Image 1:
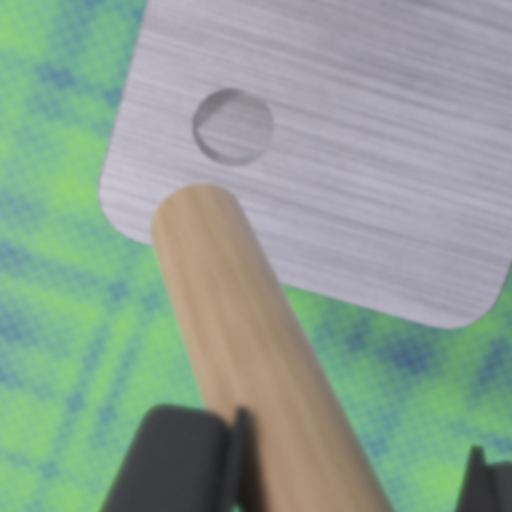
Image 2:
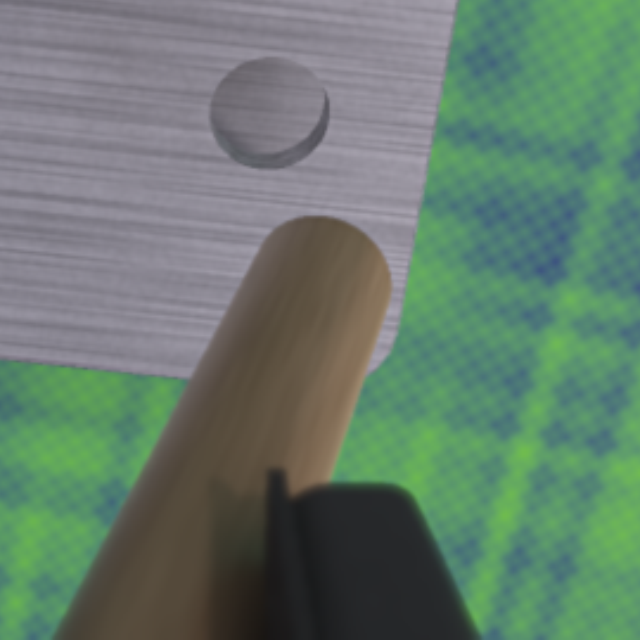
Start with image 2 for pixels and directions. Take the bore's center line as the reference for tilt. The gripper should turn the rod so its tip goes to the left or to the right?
So the tip goes to the left.
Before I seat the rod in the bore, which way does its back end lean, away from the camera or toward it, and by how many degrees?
Toward the camera, by 5 degrees.
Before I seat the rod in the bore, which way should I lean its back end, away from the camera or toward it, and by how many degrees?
Away from the camera, by 5 degrees.
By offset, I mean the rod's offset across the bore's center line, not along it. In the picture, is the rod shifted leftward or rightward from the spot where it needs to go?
It's shifted rightward.
